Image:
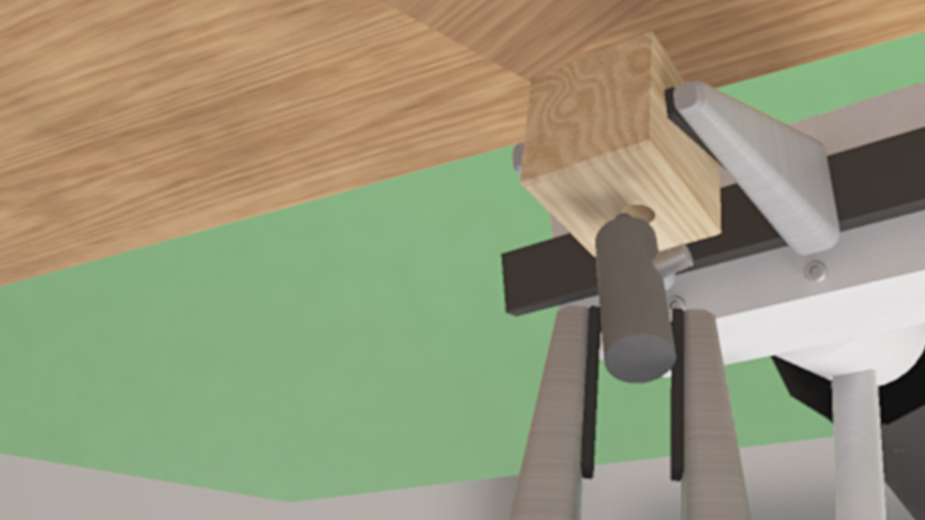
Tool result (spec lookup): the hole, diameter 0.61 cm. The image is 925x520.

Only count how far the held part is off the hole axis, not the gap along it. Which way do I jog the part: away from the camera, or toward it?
toward
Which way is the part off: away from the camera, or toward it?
away
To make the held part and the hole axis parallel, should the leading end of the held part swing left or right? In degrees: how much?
Right, 6°
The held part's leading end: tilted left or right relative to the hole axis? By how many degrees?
Left, 6°
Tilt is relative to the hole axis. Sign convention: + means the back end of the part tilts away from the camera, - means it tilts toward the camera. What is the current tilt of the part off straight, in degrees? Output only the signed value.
-17
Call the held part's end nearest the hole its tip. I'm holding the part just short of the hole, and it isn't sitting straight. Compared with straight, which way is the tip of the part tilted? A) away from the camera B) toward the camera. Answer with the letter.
A
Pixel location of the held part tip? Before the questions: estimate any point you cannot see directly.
[623, 220]
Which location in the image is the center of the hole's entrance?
[637, 215]
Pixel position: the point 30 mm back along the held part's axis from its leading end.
[638, 345]
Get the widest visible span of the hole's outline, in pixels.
36 px
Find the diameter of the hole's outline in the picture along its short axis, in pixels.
21 px
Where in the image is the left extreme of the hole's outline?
[619, 214]
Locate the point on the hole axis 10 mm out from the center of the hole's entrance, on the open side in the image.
[636, 264]
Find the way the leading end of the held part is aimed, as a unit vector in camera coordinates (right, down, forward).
[-0.09, -0.71, 0.70]
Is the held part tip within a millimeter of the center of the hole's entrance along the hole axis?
Yes
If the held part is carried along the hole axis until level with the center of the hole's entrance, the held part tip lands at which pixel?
[623, 217]
